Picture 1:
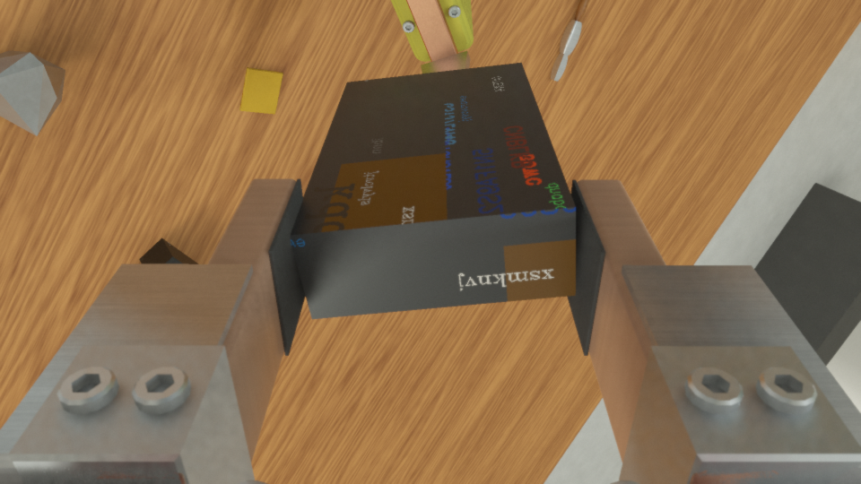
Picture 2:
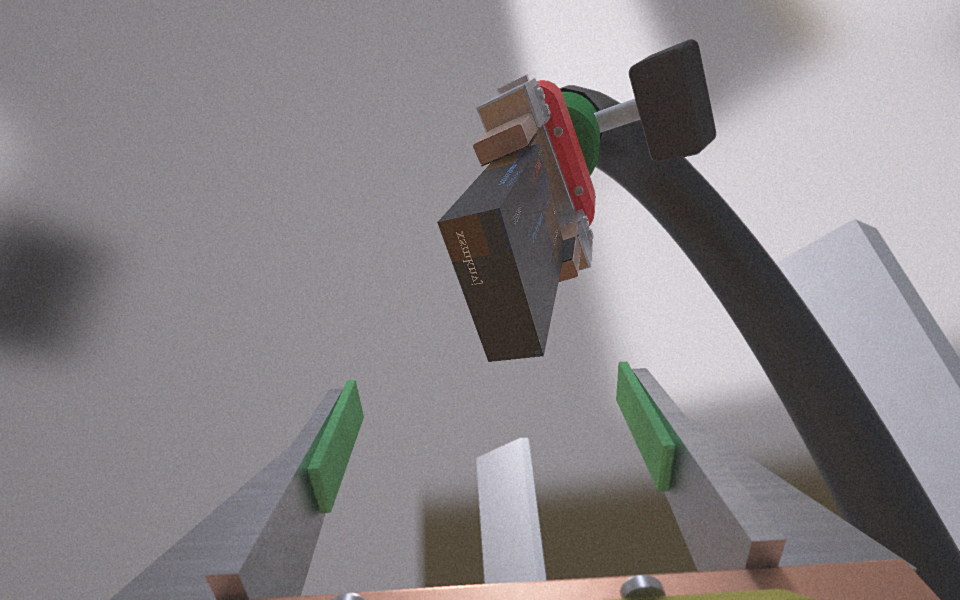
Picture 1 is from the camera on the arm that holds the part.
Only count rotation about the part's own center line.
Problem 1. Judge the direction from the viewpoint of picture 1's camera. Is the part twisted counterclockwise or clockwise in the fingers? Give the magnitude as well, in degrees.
7° counterclockwise
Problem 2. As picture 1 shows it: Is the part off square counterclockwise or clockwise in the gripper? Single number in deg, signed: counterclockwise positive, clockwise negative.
+7
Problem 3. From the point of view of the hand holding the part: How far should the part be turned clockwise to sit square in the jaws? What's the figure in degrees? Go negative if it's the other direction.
+7
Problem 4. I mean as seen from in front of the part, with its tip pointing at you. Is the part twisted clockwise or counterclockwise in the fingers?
Clockwise
